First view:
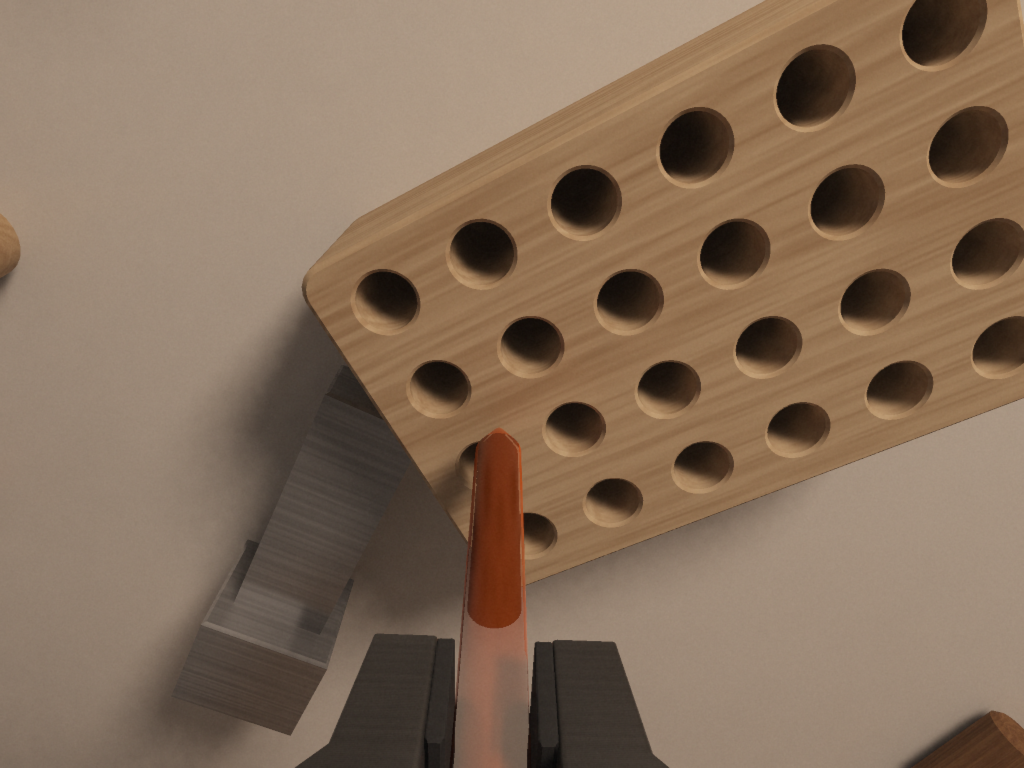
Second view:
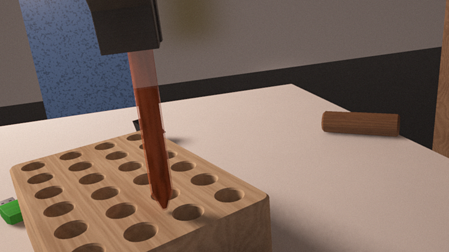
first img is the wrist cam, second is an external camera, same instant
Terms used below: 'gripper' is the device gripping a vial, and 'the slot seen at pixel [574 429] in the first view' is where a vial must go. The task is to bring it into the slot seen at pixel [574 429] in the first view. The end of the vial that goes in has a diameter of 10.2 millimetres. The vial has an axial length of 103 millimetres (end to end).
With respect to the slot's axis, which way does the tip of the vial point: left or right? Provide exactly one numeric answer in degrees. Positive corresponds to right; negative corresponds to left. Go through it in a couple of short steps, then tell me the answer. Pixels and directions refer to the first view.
Tip at (498, 432)
50 mm back along its center line: (495, 579)
If it were straight, that would be at (492, 580)
The difference has a component of 3.0 px right
At about 5.92 px/mm, that's 3.0 / 5.92 = 0.5 mm
Its tail end leans asin(0.5 / 50) = 1° that way, so its tip points left
=> -1
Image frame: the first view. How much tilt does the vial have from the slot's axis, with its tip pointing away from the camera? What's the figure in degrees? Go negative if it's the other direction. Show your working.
If it were straight, the vial would be seen about 30° from end-on
It's seen about 30° from end-on
Its tail end leans 30 - 30 = 0°
=> 0
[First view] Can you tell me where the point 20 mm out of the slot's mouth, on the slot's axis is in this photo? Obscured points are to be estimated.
(581, 477)
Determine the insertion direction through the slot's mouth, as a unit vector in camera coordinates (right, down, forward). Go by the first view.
[0.01, -0.45, 0.89]
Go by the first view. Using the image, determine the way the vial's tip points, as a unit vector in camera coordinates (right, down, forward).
[0.00, -0.45, 0.89]
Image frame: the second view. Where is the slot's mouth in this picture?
(165, 193)
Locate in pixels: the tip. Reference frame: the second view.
(164, 209)
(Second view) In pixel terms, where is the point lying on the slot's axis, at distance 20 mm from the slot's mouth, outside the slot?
(160, 157)
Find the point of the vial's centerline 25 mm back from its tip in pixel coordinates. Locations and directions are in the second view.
(157, 159)
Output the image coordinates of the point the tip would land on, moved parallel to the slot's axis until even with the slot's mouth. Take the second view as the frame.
(165, 211)
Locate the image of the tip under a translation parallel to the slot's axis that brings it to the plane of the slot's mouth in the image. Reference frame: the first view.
(499, 429)
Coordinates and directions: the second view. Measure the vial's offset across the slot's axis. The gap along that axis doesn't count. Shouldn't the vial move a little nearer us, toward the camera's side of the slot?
No
